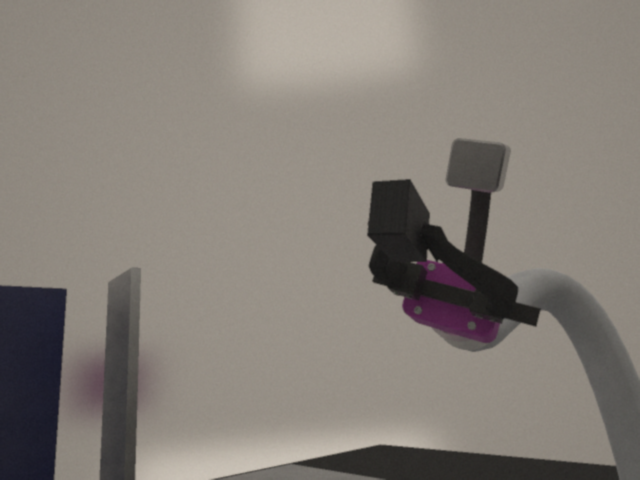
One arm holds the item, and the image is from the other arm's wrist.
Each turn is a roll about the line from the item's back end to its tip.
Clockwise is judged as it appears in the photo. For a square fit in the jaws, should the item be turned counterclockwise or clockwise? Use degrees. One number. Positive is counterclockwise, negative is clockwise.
-12.9

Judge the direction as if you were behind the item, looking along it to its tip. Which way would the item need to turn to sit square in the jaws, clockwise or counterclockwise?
counterclockwise

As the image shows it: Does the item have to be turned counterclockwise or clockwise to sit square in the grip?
clockwise
